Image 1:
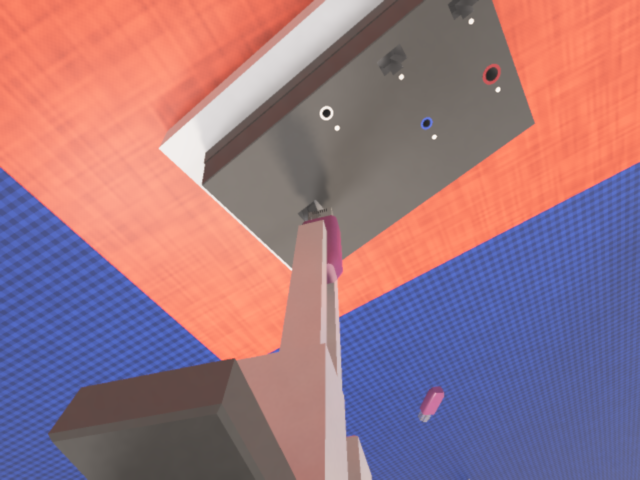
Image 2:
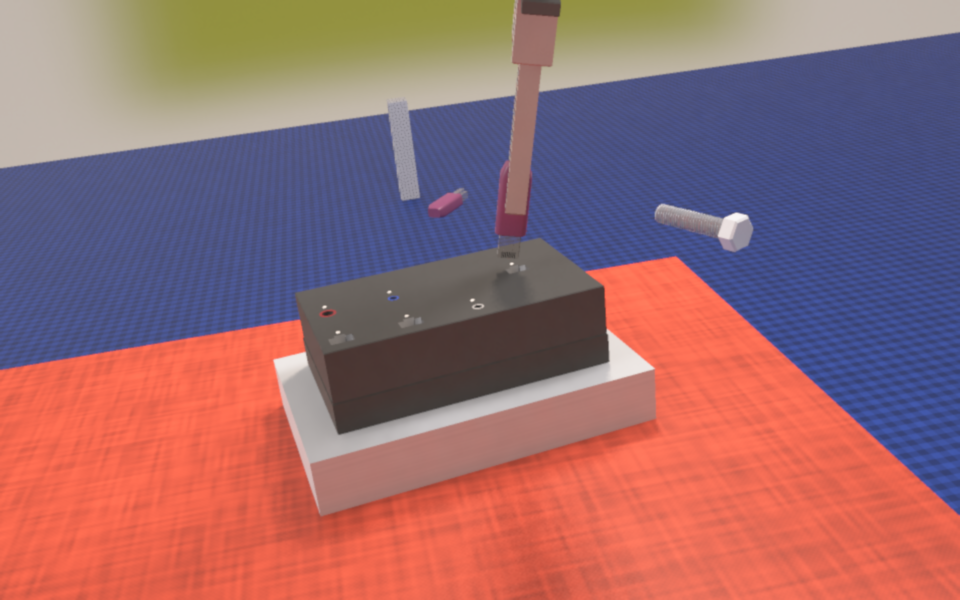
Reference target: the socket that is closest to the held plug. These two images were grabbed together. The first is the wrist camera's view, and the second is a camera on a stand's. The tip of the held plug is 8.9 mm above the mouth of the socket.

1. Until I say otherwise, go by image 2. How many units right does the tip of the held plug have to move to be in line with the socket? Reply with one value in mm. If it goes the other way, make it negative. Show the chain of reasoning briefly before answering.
Tip at (507, 255), socket at (517, 269)
Gap along the axis ≈ 8.9 mm
Pushed straight in, it lands at (509, 270)
Its miss has a component of 8.1 px left
Scale that way ≈ 1.81 px/mm
Offset = 8.1 / 1.81 = 4.5 mm
Answer: +4.5

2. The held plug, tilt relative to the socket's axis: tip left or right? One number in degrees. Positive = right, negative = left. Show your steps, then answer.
Tip at (507, 255)
20 mm back along its center line: (511, 223)
If it were straight, that would be at (504, 221)
The difference has a component of 6.4 px right
At about 1.85 px/mm, that's 6.4 / 1.85 = 3.5 mm
Its tail end leans asin(3.5 / 20) = 10° that way, so its tip points left
Answer: -10

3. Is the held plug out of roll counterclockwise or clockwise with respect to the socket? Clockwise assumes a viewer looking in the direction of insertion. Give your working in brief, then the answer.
Across its tip, its midline runs from (497, 254) to (518, 256)
Matched to the socket, that would run from (498, 256) to (517, 254)
So it's rolled about 22° clockwise
Answer: clockwise

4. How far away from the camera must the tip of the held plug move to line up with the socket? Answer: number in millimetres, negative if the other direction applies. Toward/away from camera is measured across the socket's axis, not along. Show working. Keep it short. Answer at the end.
Image 2: tip at (507, 255), socket at (517, 269)
Image 1: tip at (321, 215), socket at (310, 211)
Let g be the gap along the axis, d the offset away from image 2's camera, and s the offset to the right in image 2
s ≈ -4.5 mm
In image 2 it looks 8.0 mm out along the axis: 0.93 g + 0.38 d = 8.0
In image 1 it looks 3.9 mm out along the axis: 0.5 g + 0.87 d = 3.9
Solving: g = 8.8 mm, d = -0.6 mm
Answer: +0.6

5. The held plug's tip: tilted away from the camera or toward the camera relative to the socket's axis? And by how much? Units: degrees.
away, 9 degrees

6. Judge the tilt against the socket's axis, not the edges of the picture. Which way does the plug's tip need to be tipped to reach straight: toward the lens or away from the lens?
Toward the lens, by 9°.

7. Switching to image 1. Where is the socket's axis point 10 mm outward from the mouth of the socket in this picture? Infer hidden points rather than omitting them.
(313, 220)

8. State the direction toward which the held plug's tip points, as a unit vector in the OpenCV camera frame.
[0.02, -0.47, 0.88]

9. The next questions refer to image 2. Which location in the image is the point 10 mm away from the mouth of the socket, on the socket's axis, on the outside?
(515, 252)

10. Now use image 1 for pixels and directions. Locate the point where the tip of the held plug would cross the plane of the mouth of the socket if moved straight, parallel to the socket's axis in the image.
(318, 207)
